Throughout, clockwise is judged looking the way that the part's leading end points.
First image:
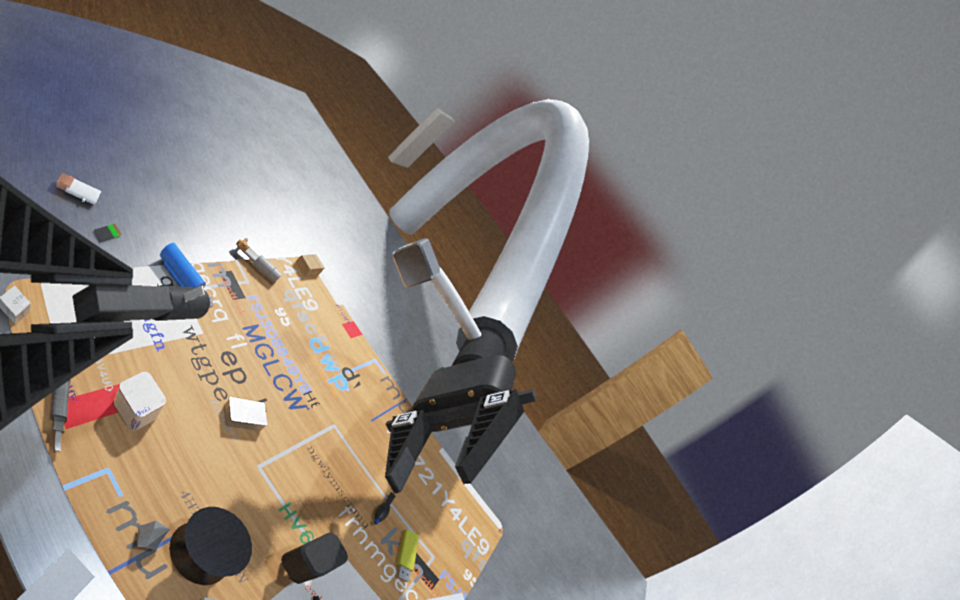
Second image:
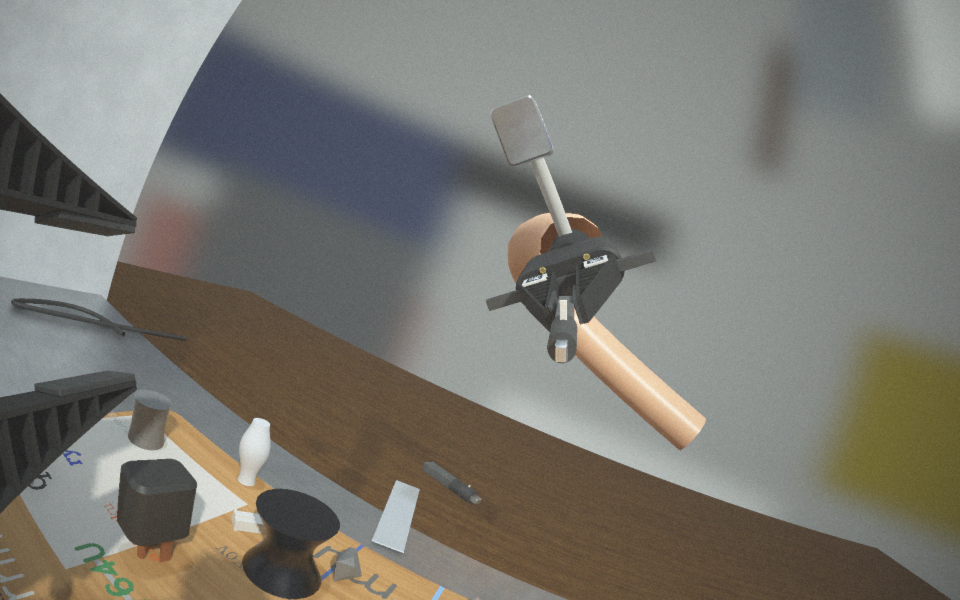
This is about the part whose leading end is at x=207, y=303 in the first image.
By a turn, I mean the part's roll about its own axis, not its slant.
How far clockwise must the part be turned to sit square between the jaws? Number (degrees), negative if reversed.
17
